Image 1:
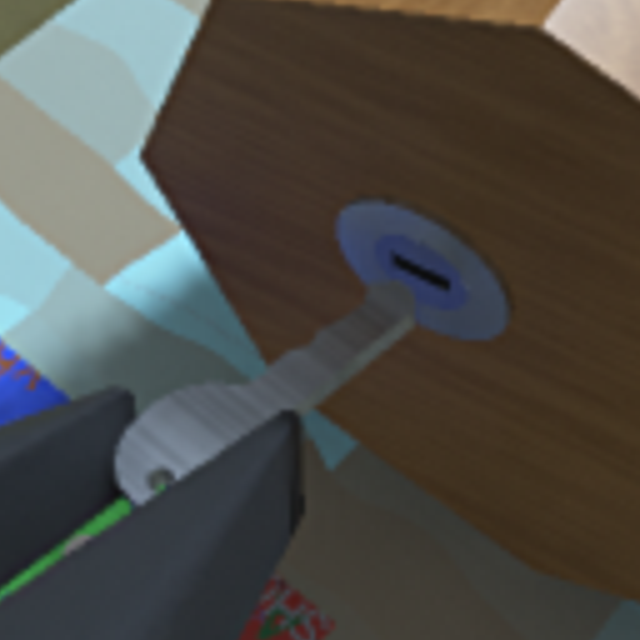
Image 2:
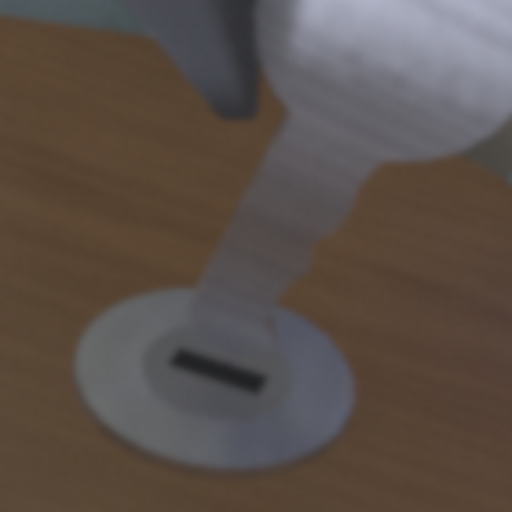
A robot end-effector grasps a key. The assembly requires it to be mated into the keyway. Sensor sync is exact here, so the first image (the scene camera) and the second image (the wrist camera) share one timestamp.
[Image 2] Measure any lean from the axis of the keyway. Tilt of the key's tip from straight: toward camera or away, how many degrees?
Away, 4°
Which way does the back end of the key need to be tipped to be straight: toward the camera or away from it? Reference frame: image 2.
The back end needs to be tipped away from the camera.
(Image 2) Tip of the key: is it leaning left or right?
Left.
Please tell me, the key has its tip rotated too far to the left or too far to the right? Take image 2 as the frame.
Too far to the left.
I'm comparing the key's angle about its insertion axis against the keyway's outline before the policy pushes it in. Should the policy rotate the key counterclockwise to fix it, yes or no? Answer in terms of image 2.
No.
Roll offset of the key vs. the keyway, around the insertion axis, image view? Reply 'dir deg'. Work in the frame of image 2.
ccw 13
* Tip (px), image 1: (407, 291)
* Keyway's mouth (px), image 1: (421, 272)
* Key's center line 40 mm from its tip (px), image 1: (186, 469)
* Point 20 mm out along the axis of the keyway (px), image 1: (344, 379)
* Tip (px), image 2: (222, 343)
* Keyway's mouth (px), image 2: (218, 371)
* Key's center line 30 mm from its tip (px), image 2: (360, 97)
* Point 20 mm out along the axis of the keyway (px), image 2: (245, 198)
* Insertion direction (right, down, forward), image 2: [-0.22, 0.73, 0.65]
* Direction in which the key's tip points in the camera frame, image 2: [-0.47, 0.62, 0.63]
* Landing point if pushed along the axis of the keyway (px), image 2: (217, 371)
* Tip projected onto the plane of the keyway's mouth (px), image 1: (421, 272)
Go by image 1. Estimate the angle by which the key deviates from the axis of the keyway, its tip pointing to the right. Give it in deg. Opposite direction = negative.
15
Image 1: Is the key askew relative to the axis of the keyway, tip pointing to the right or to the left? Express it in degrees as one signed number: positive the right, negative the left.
15
